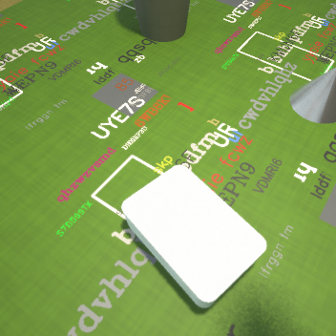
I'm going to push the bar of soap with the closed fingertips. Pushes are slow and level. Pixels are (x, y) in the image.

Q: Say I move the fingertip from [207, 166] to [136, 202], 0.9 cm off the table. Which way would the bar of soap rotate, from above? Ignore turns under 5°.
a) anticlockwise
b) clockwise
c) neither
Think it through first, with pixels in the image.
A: In the image, it goes mostly left.
The center of mass is at [191, 232].
The push's line passes above the center of mass.
Pushing left, above the center of mass, turns it counterclockwise.
Answer: a
